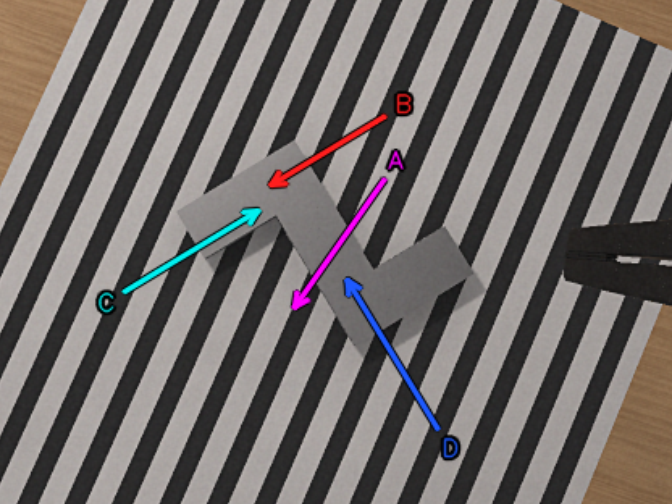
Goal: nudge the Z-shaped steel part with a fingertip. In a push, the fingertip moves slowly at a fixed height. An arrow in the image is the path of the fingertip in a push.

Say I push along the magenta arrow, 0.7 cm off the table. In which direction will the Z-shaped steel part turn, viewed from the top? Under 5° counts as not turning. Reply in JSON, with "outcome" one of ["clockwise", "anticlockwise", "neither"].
{"outcome": "clockwise"}
